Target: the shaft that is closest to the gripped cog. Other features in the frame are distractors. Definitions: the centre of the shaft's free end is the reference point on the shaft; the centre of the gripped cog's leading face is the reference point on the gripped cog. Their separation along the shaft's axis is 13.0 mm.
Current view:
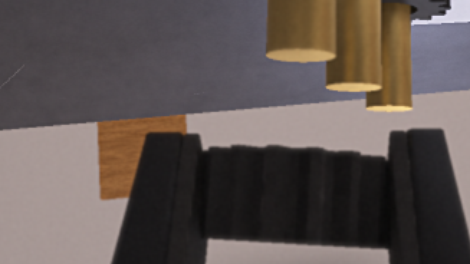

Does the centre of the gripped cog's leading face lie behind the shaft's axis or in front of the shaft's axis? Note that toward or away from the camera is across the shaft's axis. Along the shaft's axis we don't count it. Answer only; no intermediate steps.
behind
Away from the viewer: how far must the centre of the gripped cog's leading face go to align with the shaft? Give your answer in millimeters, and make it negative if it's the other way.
-5
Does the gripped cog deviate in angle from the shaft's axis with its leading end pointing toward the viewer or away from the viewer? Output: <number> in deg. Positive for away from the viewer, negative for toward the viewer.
+1.9
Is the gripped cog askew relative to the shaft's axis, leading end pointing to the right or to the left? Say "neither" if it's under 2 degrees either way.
right
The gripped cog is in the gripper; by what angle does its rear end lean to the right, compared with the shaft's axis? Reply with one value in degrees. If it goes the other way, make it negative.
-2.7
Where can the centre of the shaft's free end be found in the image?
(300, 55)
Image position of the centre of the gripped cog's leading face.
(298, 156)
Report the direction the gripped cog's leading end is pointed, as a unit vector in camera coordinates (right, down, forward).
[0.06, -0.96, 0.29]
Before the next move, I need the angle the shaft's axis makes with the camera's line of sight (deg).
79.3 degrees
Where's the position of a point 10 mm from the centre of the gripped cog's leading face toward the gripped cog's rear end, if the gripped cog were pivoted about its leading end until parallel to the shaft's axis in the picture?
(297, 232)
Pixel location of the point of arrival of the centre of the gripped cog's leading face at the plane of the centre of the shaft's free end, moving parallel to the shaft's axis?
(300, 62)
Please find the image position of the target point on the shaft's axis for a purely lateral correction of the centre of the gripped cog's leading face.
(299, 153)
